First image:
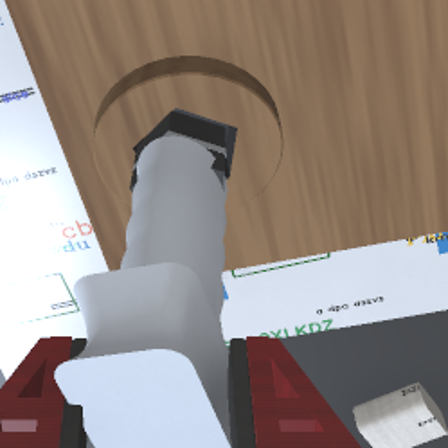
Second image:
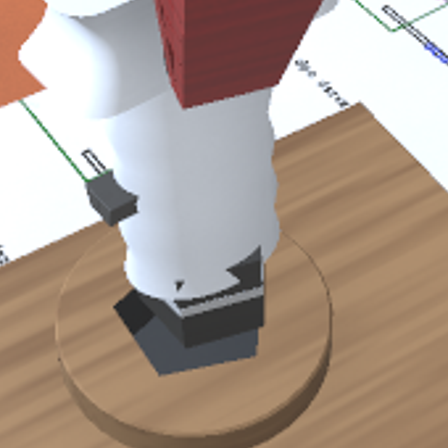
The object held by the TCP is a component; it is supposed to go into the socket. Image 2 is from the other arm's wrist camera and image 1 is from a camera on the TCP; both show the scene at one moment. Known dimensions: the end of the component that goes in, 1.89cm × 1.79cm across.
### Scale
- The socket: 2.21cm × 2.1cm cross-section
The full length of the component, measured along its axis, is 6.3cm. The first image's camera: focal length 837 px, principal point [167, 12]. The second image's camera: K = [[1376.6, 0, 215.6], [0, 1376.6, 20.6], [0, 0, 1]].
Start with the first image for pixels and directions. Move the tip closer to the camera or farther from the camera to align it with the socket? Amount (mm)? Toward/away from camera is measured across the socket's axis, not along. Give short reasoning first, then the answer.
The first image: tip at [185, 145], socket at [188, 151]
The second image: tip at [208, 299], socket at [193, 311]
Let g be the gap along the axis, d the offset away from the first image's camera, and s the offset to the right in the first image
s ≈ -0.5 mm
In the first image it looks -1.2 mm out along the axis: 0.64 g + 0.76 d = -1.2
In the second image it looks 1.6 mm out along the axis: 0.6 g - 0.25 d - 0.76 s = 1.6
Solving: g = 1.0 mm, d = -2.4 mm
Final answer: Farther, 2.4 mm
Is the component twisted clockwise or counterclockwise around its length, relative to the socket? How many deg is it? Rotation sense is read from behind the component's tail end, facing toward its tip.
Counterclockwise, 4°
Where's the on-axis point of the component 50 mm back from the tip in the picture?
[165, 359]
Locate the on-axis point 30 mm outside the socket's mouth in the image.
[195, 262]
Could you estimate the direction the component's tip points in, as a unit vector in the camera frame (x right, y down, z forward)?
[0.08, -0.52, 0.85]
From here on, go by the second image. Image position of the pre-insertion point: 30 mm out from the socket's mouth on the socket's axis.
[186, 167]
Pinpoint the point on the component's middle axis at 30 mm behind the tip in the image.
[192, 139]
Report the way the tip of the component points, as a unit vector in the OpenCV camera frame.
[0.07, 0.81, 0.59]
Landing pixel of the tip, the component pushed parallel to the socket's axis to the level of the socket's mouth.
[209, 303]
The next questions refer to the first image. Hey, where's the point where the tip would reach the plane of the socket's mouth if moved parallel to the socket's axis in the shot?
[185, 142]
